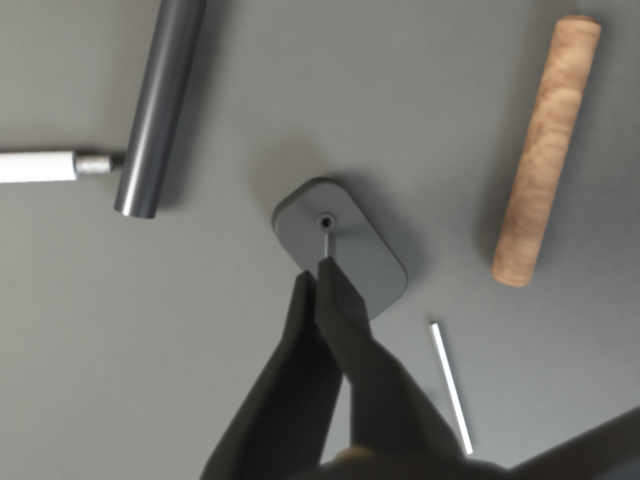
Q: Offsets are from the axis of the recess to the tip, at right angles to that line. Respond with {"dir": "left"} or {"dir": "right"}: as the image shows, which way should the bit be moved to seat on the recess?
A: {"dir": "left"}

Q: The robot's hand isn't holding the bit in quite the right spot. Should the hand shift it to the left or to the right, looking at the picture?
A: It should shift it to the left.

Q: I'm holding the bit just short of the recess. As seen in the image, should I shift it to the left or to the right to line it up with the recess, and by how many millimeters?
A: To the left, 1.3 mm

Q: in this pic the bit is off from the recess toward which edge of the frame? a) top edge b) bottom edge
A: b

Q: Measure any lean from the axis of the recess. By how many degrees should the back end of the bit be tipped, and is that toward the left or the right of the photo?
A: 12°, toward the right.

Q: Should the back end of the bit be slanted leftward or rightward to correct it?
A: It should be slanted rightward.

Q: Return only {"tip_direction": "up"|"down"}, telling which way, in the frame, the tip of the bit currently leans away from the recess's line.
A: {"tip_direction": "up"}

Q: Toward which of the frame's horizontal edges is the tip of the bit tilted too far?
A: Toward the top edge
